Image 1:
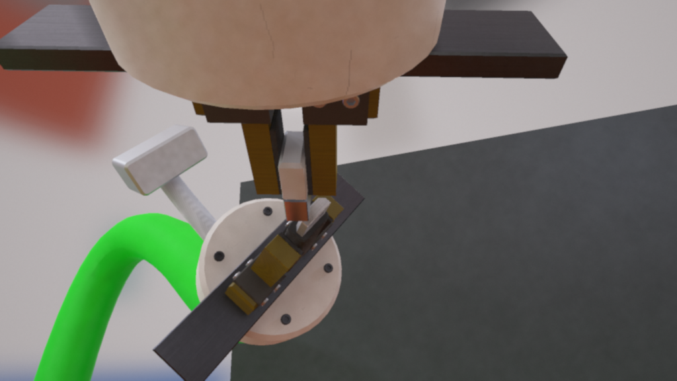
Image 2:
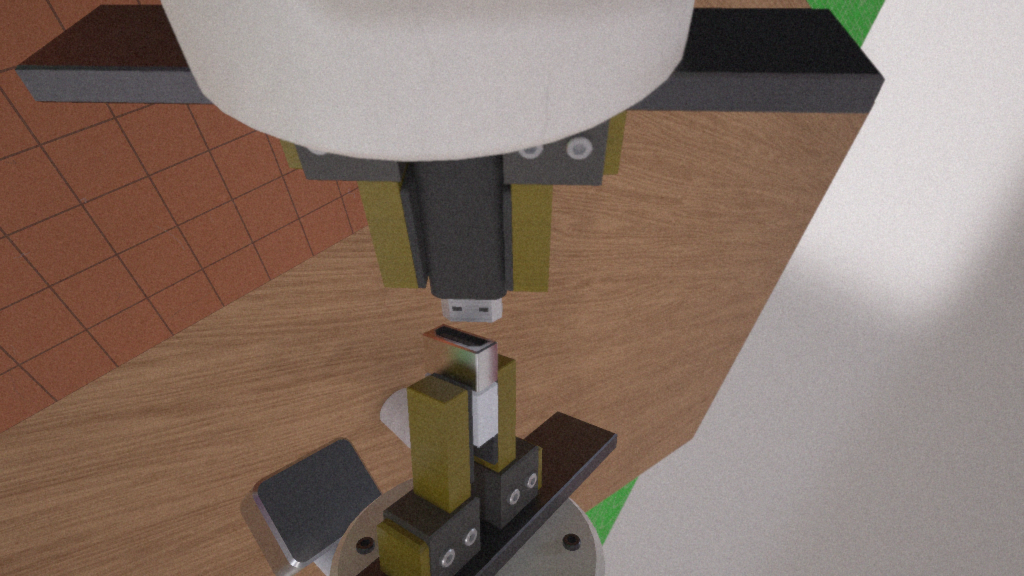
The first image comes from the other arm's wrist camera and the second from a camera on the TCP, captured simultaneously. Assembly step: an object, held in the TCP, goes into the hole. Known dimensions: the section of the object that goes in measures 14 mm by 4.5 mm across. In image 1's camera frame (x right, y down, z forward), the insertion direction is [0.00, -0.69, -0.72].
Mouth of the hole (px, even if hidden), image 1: [299, 202]
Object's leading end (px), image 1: [314, 210]
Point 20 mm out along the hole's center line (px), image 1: [303, 237]
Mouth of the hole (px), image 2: [459, 336]
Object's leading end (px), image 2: [472, 316]
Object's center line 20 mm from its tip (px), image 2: [466, 248]
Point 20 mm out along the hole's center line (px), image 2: [456, 254]
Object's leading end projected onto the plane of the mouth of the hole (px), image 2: [472, 329]
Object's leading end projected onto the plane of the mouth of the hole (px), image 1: [314, 203]
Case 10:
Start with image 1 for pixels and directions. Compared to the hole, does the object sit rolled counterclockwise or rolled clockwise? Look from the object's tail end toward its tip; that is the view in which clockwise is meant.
Counterclockwise
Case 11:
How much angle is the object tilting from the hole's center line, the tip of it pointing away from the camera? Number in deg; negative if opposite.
-14.1
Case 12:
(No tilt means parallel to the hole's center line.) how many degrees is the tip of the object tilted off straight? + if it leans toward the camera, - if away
+14.1°
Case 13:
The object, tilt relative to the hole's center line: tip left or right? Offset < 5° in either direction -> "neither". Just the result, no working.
Right
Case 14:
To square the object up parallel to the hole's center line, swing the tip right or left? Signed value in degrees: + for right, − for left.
-15.0
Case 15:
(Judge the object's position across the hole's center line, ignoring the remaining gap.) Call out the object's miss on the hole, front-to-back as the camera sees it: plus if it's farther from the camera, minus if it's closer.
-1 mm
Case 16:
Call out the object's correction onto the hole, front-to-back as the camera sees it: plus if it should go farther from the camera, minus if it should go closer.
+1 mm
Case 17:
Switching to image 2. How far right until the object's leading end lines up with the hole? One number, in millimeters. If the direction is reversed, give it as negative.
-3
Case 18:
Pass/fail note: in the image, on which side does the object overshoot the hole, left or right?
Right
